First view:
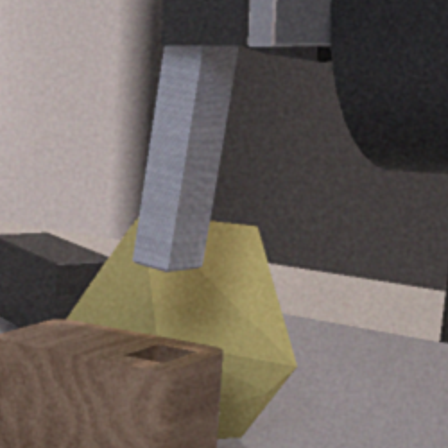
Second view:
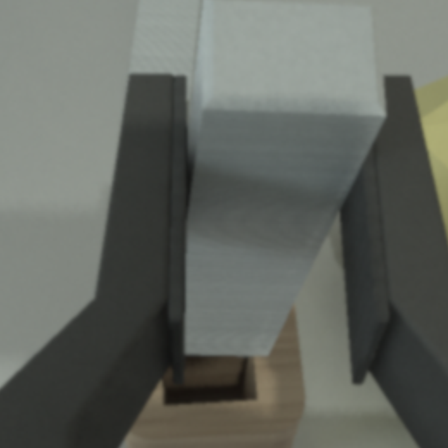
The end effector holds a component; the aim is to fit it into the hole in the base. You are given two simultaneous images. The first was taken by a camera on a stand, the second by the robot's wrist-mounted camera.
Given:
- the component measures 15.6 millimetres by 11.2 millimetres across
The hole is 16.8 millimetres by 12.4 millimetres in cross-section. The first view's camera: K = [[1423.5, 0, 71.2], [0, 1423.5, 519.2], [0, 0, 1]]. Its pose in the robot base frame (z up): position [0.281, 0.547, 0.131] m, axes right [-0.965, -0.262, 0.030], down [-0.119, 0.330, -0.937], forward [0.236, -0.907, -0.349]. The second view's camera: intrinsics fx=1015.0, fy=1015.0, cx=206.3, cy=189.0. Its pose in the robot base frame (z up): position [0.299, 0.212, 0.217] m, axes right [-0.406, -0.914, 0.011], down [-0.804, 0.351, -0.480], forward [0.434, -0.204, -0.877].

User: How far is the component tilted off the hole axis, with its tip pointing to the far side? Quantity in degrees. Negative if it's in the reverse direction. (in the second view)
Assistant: 5
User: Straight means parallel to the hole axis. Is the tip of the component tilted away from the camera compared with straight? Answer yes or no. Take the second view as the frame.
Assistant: yes
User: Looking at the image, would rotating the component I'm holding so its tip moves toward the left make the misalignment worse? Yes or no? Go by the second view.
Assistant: Yes
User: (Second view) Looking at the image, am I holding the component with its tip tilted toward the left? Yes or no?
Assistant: Yes
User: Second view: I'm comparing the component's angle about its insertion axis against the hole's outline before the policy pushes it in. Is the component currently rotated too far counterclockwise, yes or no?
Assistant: No.
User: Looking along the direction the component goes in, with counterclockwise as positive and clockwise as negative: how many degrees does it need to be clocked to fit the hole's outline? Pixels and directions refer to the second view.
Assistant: 4°
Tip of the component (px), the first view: (167, 266)
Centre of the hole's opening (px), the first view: (160, 353)
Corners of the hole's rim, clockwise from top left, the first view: (123, 355), (157, 344), (197, 351), (163, 363)
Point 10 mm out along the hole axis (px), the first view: (162, 316)
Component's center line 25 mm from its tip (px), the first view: (182, 168)
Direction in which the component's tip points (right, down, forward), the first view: [-0.13, 0.93, 0.35]
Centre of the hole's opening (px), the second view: (208, 369)
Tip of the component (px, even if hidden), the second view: (218, 321)
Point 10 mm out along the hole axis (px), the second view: (209, 350)
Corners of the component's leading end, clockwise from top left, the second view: (175, 292), (260, 294), (261, 352), (174, 350)
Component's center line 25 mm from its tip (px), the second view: (232, 270)
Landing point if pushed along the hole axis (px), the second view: (215, 368)
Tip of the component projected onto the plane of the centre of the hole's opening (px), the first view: (162, 352)
